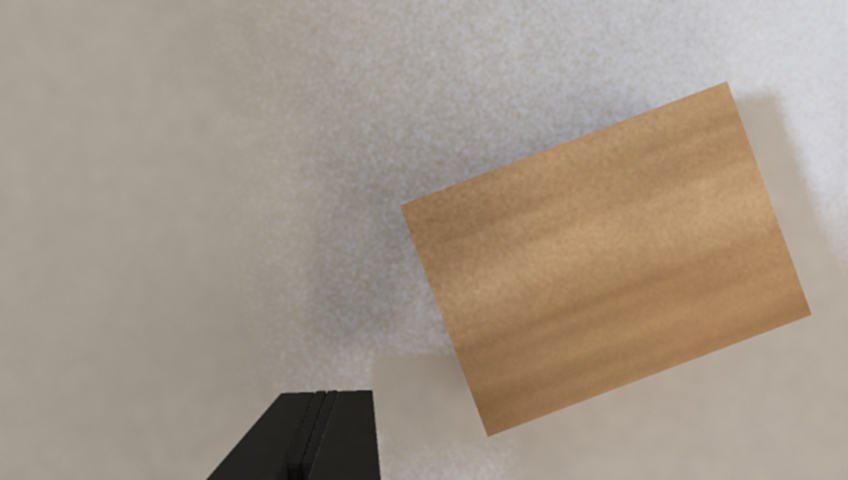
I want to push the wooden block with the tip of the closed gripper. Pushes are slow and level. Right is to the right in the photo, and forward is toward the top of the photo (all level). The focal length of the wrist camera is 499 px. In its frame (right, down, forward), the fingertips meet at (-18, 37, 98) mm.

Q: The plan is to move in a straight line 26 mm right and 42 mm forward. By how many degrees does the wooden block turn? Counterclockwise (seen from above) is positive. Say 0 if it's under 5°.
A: -25
